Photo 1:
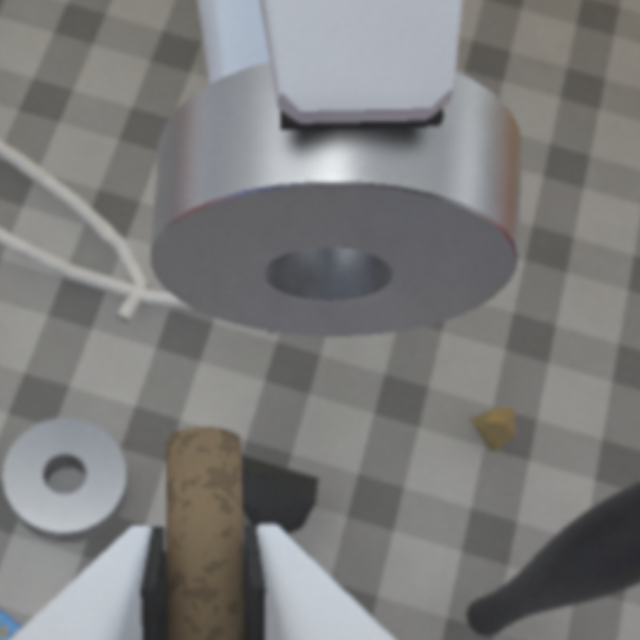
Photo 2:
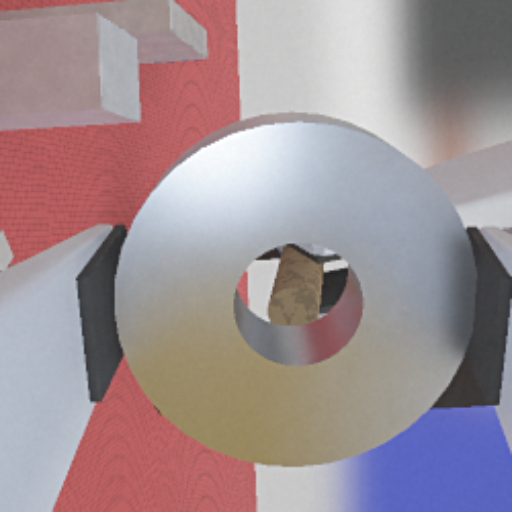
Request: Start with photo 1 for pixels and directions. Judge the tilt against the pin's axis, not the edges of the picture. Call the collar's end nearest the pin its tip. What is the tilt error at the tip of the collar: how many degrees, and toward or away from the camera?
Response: 8° away from the camera
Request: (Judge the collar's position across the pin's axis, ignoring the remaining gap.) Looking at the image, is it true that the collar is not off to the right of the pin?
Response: No
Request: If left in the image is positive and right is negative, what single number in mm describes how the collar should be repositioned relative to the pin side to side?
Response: +17.1 mm
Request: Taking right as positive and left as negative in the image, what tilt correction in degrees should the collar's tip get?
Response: 5°
